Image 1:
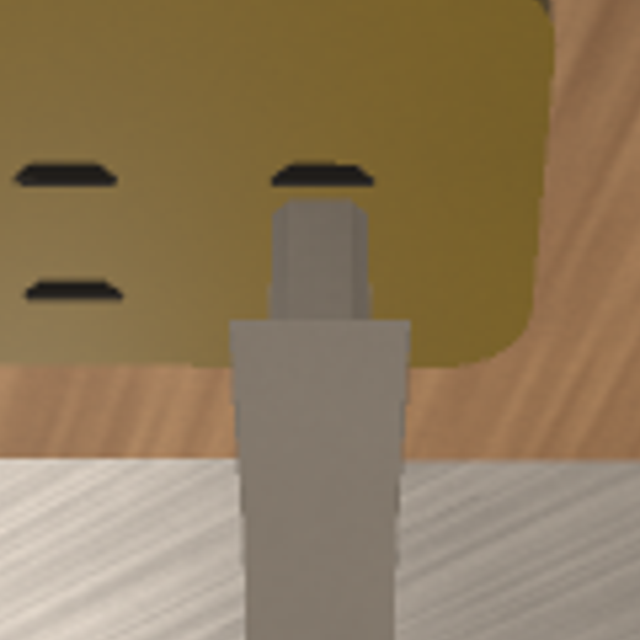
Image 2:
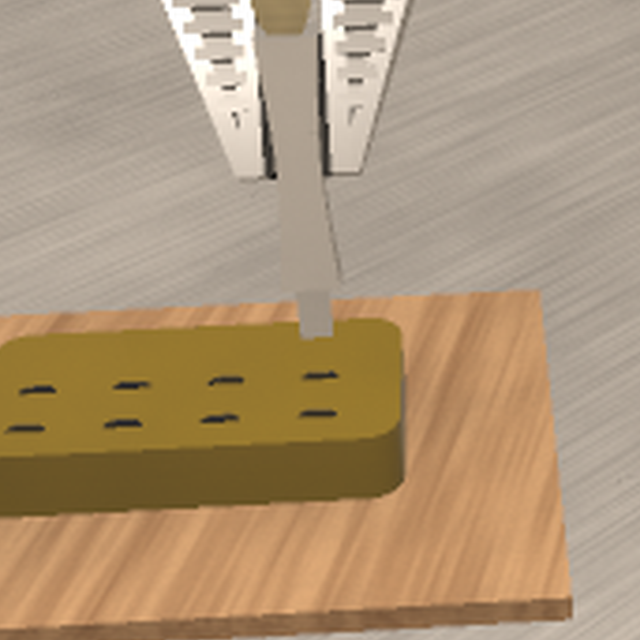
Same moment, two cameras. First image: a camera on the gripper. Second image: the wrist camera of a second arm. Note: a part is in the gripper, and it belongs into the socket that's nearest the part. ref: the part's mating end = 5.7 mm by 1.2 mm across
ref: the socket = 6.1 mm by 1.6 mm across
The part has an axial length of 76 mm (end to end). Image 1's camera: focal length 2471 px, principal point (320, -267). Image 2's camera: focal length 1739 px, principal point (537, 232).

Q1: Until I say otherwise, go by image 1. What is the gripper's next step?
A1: Move the part 3.4 mm to the far side. Then push it straight in.
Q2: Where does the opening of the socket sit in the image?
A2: (322, 175)
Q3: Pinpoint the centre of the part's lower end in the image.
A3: (319, 206)
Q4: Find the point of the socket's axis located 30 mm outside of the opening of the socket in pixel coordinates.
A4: (322, 596)
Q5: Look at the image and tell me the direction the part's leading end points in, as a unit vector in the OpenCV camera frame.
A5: [0.00, -0.58, 0.81]
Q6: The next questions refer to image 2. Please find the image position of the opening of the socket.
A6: (320, 375)
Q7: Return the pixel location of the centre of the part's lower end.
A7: (317, 335)
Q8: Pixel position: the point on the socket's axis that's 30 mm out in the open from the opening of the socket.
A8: (304, 224)
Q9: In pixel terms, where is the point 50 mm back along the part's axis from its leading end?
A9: (289, 70)
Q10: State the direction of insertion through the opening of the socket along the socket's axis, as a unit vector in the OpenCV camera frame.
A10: [0.02, 0.85, 0.52]
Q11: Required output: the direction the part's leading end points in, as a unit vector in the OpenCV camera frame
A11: [0.02, 0.85, 0.52]
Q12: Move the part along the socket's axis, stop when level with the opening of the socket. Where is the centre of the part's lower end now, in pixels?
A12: (320, 363)
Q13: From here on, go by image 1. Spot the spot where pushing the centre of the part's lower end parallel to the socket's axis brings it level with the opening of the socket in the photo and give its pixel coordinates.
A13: (319, 135)
